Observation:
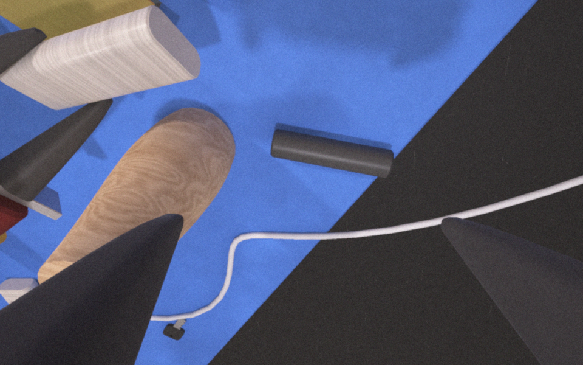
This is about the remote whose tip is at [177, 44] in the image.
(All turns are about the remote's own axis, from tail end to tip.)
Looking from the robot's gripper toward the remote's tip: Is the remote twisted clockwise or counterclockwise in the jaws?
clockwise
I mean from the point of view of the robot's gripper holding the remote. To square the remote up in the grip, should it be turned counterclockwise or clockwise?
counterclockwise
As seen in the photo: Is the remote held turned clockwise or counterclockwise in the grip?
counterclockwise
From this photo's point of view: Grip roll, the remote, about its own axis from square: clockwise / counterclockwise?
counterclockwise
